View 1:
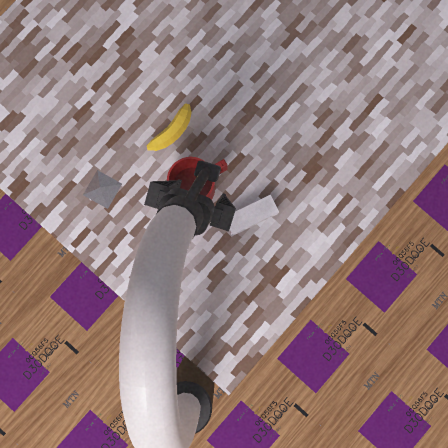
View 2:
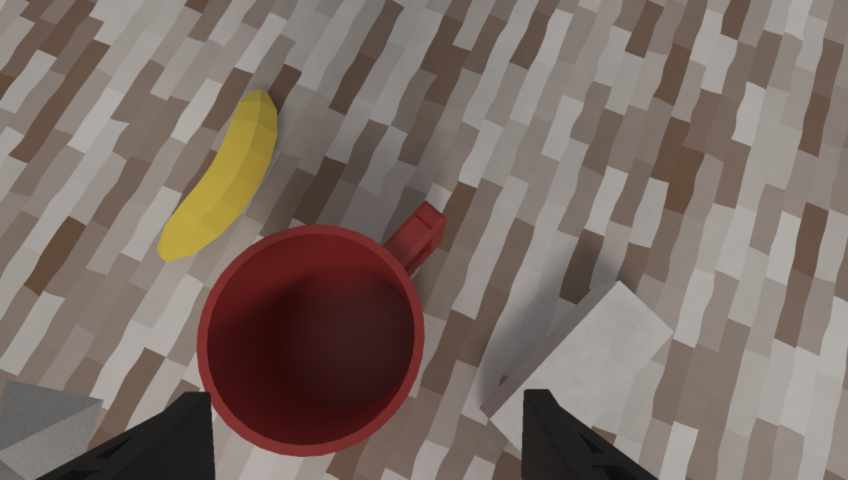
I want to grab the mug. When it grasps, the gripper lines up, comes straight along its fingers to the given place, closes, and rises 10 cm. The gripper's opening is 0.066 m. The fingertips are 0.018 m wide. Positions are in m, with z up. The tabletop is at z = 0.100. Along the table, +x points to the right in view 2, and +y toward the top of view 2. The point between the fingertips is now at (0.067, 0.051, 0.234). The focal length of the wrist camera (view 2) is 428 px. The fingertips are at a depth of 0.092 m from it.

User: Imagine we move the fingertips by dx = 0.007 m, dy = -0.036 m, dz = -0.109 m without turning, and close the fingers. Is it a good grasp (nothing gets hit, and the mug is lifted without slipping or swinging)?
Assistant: No

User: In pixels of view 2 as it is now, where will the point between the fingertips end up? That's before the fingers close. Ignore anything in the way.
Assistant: (408, 470)

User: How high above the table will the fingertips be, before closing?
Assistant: 0.025 m

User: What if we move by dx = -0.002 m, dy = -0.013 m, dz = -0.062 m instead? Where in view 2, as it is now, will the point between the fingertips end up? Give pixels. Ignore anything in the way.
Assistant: (380, 437)
